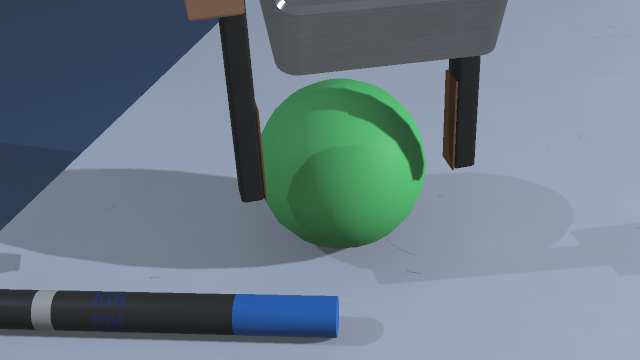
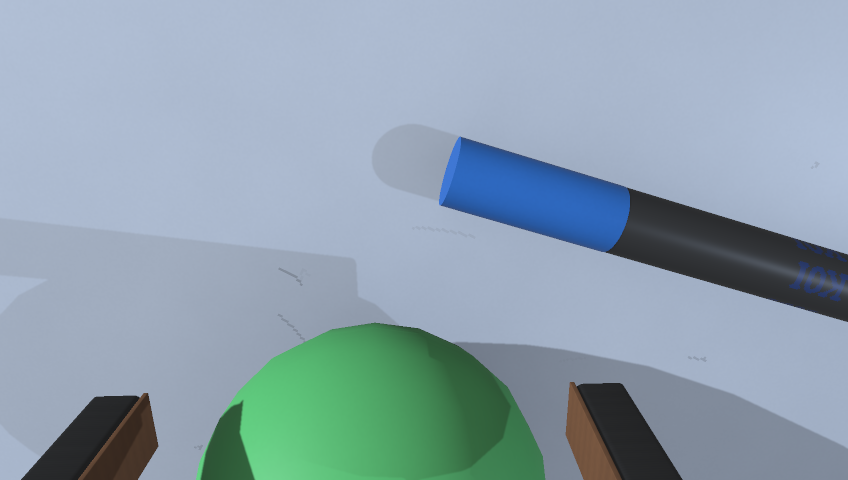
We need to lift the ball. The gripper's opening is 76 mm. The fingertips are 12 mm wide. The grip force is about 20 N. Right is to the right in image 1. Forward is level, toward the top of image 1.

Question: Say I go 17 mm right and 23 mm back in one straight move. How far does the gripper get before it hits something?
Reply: All the way
